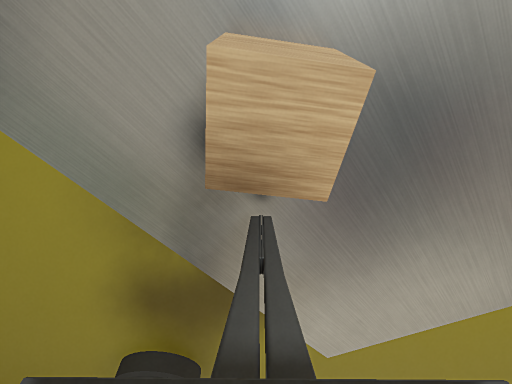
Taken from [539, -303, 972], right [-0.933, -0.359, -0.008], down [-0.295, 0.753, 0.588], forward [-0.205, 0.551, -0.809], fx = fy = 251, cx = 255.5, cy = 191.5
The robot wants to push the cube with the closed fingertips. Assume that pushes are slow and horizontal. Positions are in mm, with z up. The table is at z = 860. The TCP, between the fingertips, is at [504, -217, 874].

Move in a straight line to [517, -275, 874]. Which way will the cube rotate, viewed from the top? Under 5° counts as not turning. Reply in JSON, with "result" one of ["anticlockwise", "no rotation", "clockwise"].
{"result": "anticlockwise"}

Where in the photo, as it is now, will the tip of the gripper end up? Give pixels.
[282, 114]

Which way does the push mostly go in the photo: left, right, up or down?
up

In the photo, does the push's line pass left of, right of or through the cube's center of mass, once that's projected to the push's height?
Right of it

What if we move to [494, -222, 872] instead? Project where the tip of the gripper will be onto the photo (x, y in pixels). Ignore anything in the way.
[281, 220]

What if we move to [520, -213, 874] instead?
[229, 220]

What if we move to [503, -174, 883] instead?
[235, 284]
